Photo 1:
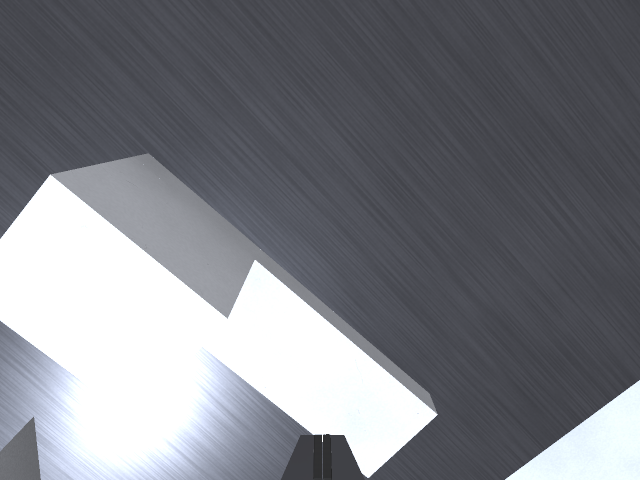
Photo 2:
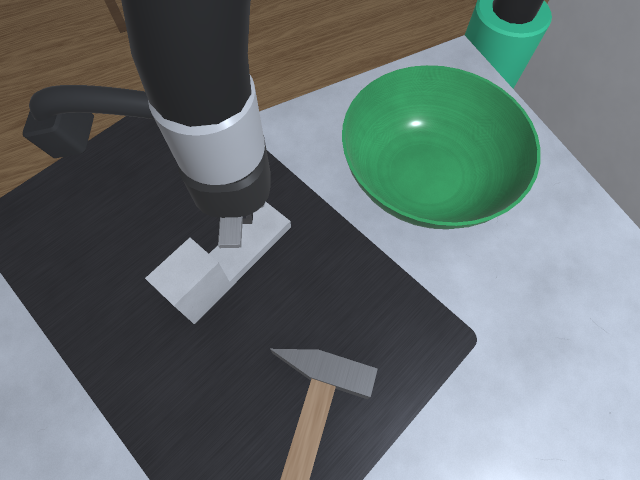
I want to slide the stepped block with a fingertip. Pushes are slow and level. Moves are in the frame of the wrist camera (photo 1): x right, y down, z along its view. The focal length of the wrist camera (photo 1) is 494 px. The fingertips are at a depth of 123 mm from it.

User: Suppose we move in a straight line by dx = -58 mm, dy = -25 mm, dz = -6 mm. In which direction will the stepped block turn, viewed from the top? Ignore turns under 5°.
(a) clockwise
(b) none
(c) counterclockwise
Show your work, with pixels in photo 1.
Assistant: The push goes from (322, 458) to (78, 365).
In photo 1, it goes mostly left.
The center of mass is at (197, 297). Projected to the push's height, it's at (170, 337).
The push's line passes below the center of mass.
Pushing left, below the center of mass, turns it clockwise.
Answer: a

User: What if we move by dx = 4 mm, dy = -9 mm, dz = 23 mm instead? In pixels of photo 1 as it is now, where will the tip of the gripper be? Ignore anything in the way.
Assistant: (334, 393)

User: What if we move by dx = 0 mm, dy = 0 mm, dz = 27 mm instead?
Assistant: (322, 418)

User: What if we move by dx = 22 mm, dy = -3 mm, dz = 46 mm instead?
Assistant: (386, 389)
